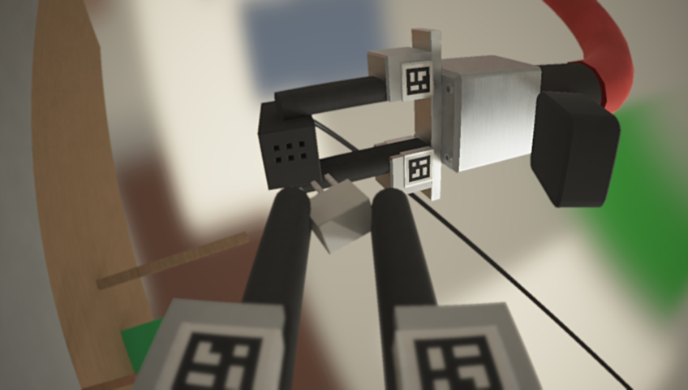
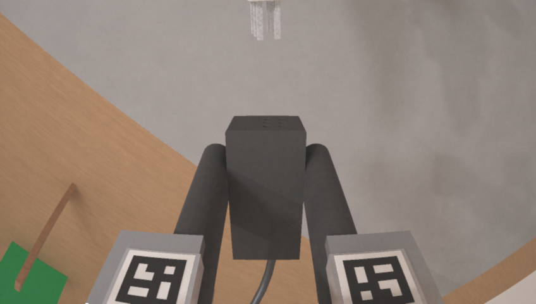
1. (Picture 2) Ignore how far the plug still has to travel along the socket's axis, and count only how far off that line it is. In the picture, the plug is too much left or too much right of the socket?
Too much left
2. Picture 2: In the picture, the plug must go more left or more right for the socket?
More right
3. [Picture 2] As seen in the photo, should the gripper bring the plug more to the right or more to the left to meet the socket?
It should bring it more to the right.
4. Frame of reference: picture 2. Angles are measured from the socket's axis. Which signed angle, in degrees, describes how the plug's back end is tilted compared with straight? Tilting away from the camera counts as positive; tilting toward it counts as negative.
-15°
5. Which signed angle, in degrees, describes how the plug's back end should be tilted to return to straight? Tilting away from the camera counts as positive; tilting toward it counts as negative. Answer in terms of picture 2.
+15°
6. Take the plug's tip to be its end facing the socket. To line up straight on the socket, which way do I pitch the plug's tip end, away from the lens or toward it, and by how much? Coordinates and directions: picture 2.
Toward the lens, 15°
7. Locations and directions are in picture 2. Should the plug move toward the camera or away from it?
away
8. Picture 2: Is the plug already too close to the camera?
Yes
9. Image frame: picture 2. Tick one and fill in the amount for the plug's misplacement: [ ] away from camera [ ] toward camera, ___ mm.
Toward camera, 7.0 mm
